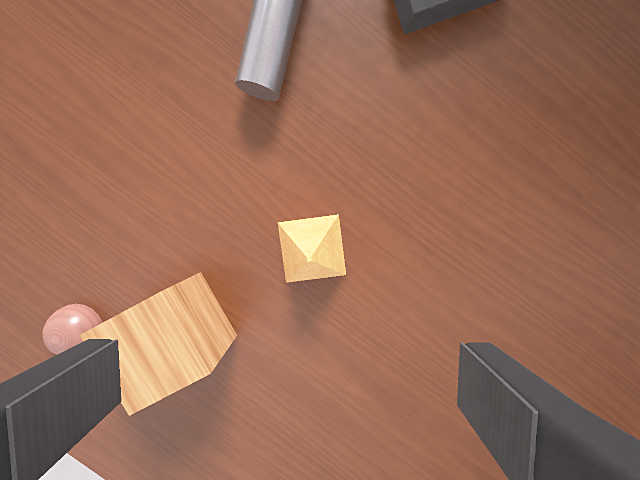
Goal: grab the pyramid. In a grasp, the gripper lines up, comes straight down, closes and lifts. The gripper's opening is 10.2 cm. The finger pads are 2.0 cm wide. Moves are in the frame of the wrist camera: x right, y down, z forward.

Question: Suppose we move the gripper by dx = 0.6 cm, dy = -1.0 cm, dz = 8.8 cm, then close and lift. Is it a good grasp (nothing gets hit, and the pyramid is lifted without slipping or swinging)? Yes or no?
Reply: No
